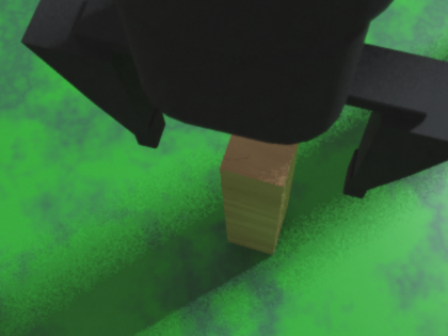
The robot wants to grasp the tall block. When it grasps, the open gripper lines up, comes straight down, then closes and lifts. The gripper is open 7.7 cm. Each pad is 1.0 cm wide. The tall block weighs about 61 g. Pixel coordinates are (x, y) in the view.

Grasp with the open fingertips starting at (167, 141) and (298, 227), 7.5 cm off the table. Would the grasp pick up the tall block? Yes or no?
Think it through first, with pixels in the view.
Way in: clear.
The fingers overlap it by 4.7 cm from their tips.
Width at the pads: 3.3 cm
Once gripped, the pads press on it head-on.
Weight: about 61 g
Center of mass: (259, 190), 1.0 cm horizontally from the middle of where it's gripped
The pads can hold that.
Answer: Yes
